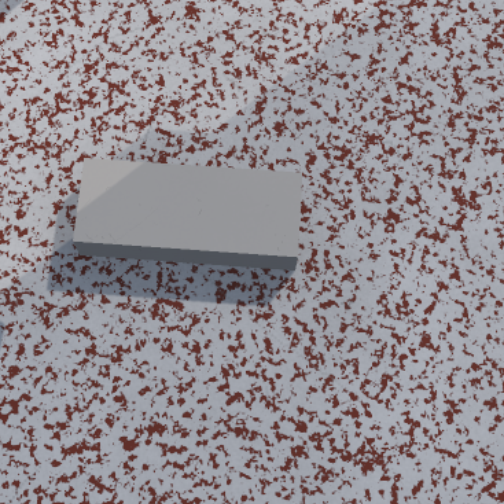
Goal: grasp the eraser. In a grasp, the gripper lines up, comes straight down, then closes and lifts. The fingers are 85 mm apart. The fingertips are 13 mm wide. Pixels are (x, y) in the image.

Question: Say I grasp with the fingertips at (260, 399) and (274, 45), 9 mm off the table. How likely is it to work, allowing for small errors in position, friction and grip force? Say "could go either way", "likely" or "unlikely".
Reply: could go either way
